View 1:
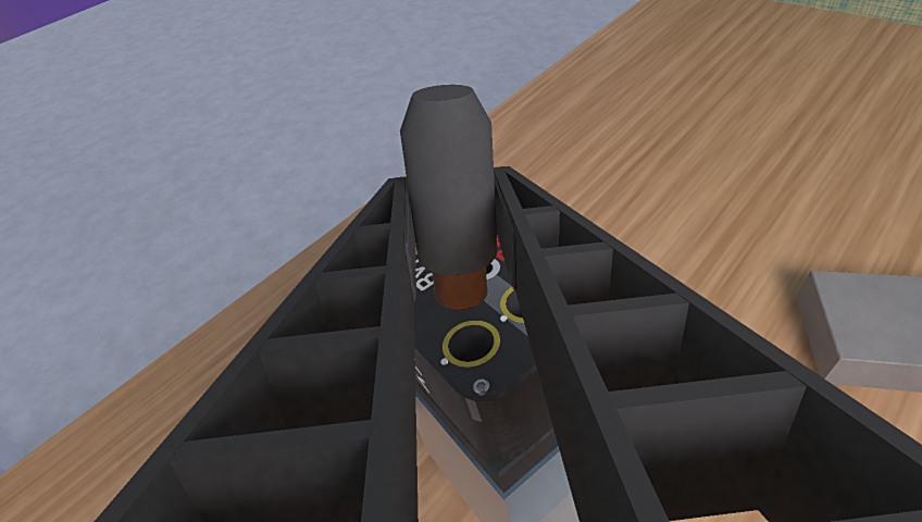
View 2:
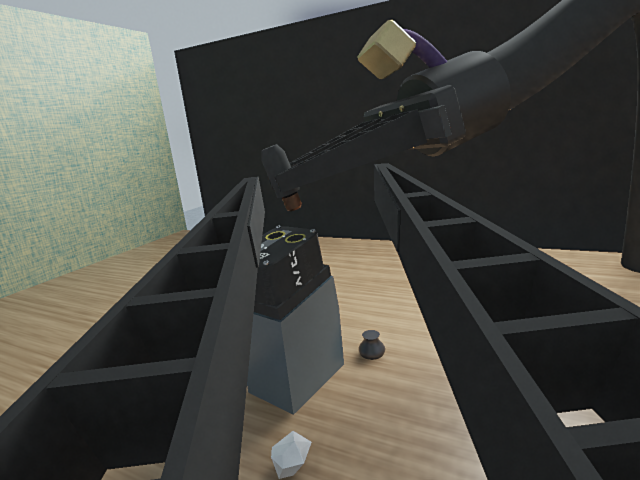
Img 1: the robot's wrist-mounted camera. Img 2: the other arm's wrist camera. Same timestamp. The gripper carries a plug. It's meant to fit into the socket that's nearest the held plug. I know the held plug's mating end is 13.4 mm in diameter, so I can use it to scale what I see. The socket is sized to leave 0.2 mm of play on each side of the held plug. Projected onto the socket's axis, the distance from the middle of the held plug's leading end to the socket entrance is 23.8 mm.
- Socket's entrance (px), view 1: (471, 342)
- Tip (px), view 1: (461, 299)
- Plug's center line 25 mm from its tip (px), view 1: (453, 212)
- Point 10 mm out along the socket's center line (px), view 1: (464, 320)
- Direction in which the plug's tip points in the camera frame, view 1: [0.08, 0.85, 0.53]
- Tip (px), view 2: (295, 208)
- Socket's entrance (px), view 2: (295, 238)
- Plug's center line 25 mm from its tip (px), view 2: (283, 180)
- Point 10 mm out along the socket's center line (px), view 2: (292, 227)
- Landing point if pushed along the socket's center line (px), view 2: (300, 235)
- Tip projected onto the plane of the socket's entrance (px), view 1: (478, 356)
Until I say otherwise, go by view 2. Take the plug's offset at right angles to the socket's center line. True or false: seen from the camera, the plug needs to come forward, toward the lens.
True
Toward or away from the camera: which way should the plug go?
Toward the camera
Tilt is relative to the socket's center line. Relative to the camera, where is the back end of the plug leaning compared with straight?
Away from the camera
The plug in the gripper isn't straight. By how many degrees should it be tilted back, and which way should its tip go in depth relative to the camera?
6°, tip away from the camera
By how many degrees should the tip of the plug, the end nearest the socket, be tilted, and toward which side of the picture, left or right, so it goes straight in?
10° to the left
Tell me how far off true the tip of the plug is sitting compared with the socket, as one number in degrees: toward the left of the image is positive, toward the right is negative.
-10°
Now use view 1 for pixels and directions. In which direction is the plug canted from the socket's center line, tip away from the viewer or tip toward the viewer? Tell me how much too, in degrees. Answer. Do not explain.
Toward, 8 degrees
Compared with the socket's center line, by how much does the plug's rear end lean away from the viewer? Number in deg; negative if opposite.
8
